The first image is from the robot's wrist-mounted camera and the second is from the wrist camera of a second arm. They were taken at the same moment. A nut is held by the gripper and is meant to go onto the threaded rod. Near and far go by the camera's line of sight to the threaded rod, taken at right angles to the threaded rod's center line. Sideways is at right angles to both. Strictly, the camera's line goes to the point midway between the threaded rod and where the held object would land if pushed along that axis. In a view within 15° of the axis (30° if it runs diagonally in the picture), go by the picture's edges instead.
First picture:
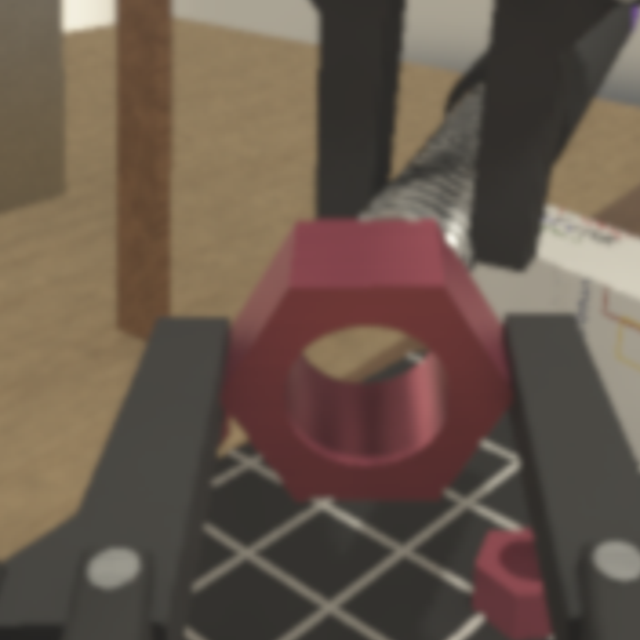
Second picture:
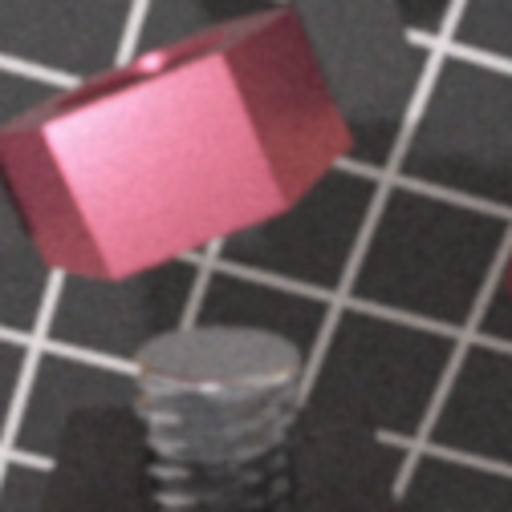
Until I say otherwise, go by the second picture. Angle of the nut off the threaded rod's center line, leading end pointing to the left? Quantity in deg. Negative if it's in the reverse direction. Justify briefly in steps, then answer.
Leading end at (200, 208)
10 mm back along its center line: (164, 128)
If it were straight, that would be at (199, 121)
The difference has a component of 35.1 px to the left
At about 9.05 px/mm, that's 35.1 / 9.05 = 3.9 mm
Its back end leans asin(3.9 / 10) = 23° that way, so its leading end points to the right
=> -23
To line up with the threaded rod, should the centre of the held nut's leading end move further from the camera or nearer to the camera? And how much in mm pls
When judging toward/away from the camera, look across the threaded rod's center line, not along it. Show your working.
The second picture: leading end at (200, 208), threaded rod at (218, 351)
The first picture: leading end at (366, 321), threaded rod at (399, 268)
Let g be the gap along the axis, d the offset away from the second picture's camera, and s the offset to the right in the second picture
s ≈ -2.0 mm
In the second picture it looks 16.1 mm out along the axis: 0.94 g + 0.34 d = 16.1
In the first picture it looks 0.6 mm across the axis (right is positive): 0.5 d - 0.87 s = 0.6
Solving: g = 18.0 mm, d = -2.3 mm
=> Further, 2.3 mm
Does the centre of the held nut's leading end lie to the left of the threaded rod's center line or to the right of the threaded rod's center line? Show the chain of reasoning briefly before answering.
Leading end at (200, 208), threaded rod at (218, 351)
Gap along the axis ≈ 17.9 mm
Pushed straight on, it lands at (200, 358)
Its miss has a component of 17.6 px to the left
Scale that way ≈ 8.61 px/mm
Offset = 17.6 / 8.61 = 2.0 mm
=> Left
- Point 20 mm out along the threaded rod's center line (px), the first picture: (347, 340)
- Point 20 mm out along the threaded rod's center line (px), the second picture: (218, 186)
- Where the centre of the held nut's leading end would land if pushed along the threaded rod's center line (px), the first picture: (411, 258)
